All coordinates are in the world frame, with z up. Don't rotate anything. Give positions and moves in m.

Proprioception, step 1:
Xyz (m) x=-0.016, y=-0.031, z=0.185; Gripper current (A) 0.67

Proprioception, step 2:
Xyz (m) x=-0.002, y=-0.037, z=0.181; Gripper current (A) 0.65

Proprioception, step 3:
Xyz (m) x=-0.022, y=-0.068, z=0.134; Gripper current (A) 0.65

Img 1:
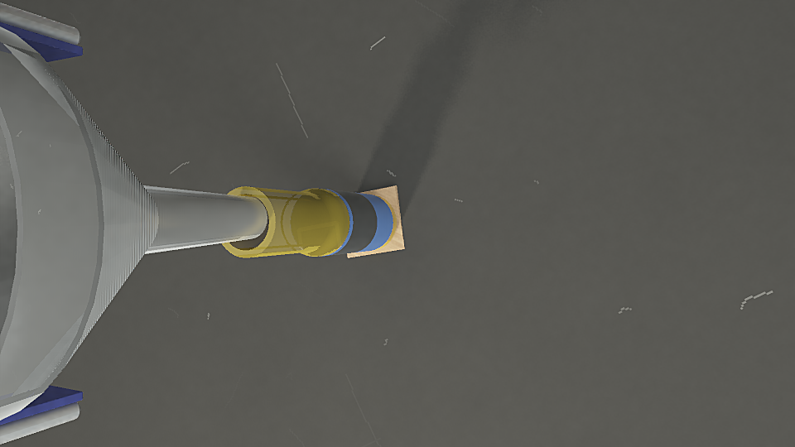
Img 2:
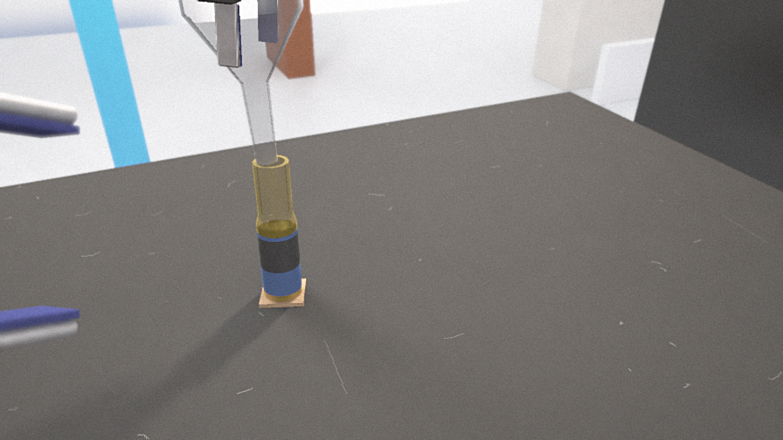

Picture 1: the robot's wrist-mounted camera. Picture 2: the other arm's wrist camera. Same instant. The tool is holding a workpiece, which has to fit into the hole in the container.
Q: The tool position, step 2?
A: x=-0.002, y=-0.037, z=0.181
